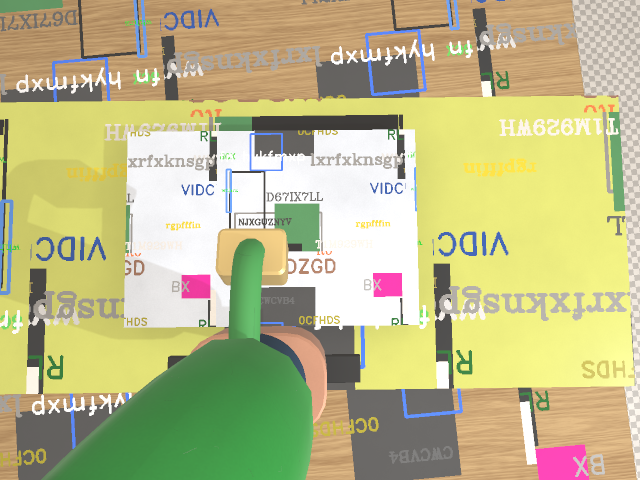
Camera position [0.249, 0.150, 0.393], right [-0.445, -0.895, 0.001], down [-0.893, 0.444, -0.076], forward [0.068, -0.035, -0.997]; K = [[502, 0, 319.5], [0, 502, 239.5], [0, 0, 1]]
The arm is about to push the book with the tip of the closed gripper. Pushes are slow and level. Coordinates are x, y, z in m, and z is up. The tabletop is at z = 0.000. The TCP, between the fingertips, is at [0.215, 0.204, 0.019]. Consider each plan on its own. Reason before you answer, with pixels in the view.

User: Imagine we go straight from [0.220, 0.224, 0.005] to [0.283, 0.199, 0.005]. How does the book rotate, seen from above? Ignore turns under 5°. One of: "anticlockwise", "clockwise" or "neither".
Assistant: Center of mass: [273, 228]
Path: [249, 356] to [242, 267]
Looking along the push, its line passes 0.026 m left of the center of mass.
Pushing on the left turns it clockwise.
Answer: clockwise

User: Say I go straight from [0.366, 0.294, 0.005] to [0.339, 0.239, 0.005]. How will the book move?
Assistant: Center of mass: [273, 228]
Path: [86, 226] to [164, 225]
Looking along the push, its line passes 0.004 m left of the center of mass.
That leaves almost no lever to turn it.
Answer: It slides along with almost no turn.
